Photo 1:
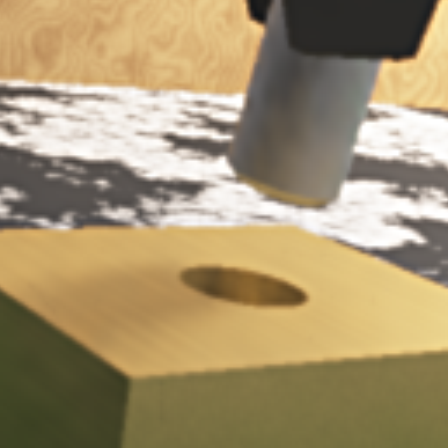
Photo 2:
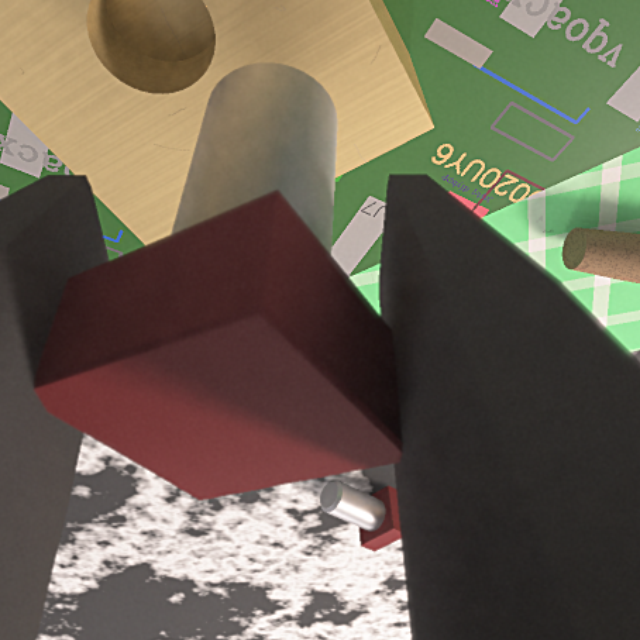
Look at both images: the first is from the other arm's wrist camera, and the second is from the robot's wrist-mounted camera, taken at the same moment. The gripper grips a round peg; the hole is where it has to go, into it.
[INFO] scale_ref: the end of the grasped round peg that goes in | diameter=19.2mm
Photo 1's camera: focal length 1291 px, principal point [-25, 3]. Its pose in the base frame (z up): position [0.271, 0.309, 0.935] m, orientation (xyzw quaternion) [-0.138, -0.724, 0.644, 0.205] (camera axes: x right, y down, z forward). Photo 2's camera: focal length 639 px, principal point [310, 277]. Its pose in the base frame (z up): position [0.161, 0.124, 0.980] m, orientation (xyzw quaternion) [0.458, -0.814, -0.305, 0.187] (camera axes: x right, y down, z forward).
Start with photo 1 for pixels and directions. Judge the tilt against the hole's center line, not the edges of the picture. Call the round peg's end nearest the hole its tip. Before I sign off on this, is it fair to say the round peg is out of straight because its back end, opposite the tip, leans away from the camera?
No
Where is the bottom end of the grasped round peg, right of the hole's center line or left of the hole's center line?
right
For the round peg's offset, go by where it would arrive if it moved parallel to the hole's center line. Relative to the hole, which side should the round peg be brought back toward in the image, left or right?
Left
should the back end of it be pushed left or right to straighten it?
left
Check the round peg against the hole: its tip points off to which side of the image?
Left
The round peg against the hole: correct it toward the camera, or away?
toward the camera
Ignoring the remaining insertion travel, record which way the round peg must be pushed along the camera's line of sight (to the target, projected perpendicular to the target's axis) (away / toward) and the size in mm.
Toward, 19.7 mm
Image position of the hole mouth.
[242, 286]
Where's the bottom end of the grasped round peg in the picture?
[279, 187]
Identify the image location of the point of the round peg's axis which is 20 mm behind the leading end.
[314, 72]
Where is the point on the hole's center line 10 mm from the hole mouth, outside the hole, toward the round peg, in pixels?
[252, 221]
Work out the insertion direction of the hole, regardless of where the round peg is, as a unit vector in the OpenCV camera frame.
[-0.12, 0.99, 0.09]
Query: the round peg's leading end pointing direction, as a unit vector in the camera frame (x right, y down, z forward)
[-0.24, 0.95, 0.17]
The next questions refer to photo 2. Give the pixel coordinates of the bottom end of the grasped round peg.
[273, 113]
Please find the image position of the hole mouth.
[152, 34]
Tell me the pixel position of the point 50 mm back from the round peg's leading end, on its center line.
[224, 416]
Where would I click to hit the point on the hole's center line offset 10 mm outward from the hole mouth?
[140, 62]
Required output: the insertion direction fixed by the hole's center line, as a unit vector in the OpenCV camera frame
[-0.03, -0.67, 0.74]
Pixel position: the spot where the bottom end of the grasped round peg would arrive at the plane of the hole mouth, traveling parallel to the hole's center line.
[274, 78]
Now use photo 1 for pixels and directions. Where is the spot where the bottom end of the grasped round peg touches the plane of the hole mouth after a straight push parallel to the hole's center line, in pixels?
[269, 258]
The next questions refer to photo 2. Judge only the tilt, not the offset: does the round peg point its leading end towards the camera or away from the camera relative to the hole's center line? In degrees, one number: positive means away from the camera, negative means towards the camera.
-8
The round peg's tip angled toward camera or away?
toward
